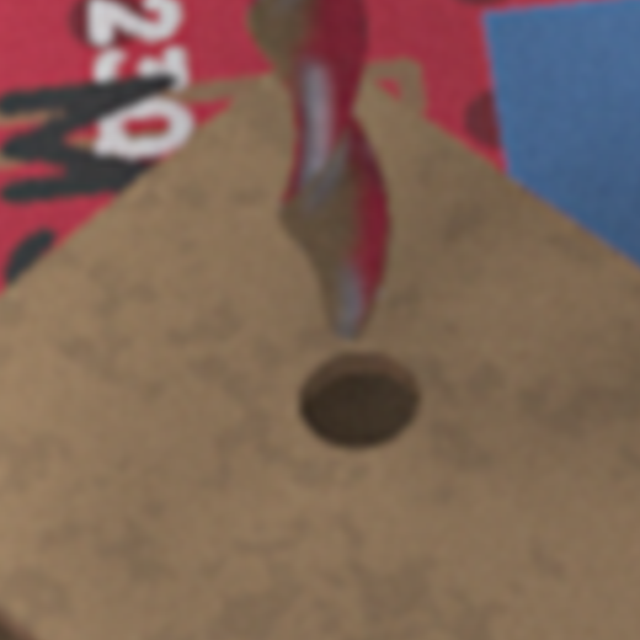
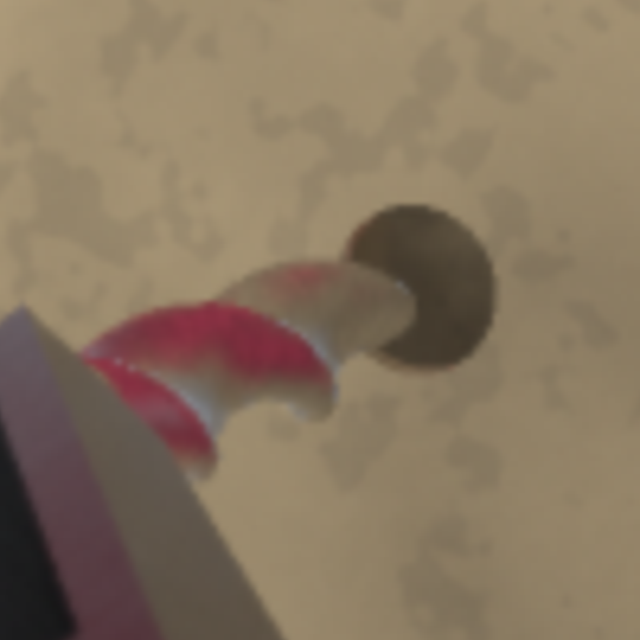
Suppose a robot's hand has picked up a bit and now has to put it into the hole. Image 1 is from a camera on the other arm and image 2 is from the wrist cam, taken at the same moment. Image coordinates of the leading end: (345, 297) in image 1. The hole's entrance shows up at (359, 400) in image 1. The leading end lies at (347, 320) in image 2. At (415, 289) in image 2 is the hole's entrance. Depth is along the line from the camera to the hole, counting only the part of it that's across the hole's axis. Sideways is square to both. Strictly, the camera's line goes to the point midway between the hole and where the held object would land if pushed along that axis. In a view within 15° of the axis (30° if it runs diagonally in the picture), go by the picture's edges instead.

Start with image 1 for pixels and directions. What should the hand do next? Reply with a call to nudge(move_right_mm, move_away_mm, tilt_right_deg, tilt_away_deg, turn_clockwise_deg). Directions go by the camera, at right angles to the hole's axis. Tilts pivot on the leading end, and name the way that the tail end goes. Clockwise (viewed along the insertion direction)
nudge(-0.1, 0.3, 0, 0, 0)
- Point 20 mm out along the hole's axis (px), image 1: (328, 190)
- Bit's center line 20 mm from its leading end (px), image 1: (312, 69)
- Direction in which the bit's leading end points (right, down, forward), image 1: [-0.01, 0.53, 0.85]
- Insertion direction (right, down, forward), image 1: [-0.01, 0.53, 0.85]
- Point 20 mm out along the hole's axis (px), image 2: (290, 344)
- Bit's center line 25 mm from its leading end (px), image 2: (166, 400)
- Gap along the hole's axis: 1.1 cm
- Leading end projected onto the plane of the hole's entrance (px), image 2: (409, 293)
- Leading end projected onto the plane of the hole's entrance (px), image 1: (361, 403)
